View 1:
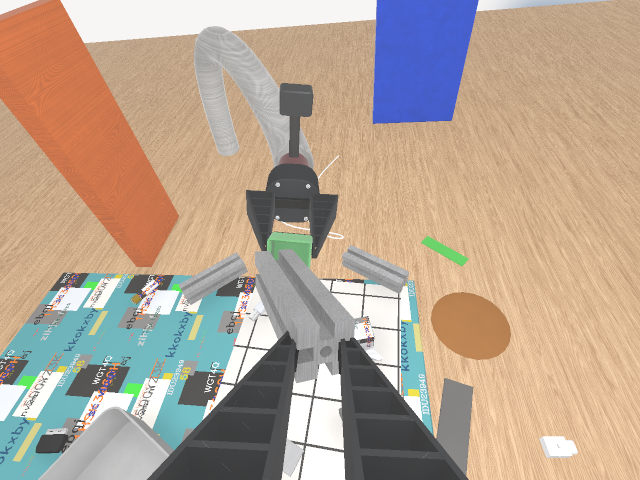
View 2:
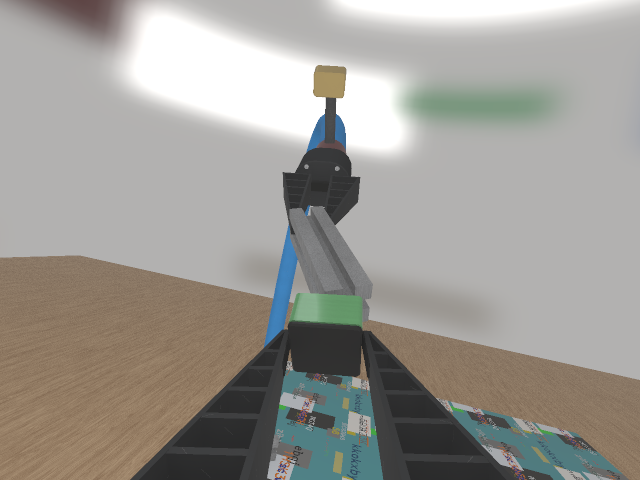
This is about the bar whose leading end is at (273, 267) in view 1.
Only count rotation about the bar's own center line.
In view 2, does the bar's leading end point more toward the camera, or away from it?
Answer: toward
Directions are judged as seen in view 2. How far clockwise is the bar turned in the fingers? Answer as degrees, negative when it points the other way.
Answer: 0
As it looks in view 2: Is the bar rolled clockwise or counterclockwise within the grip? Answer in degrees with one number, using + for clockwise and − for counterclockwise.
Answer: 0
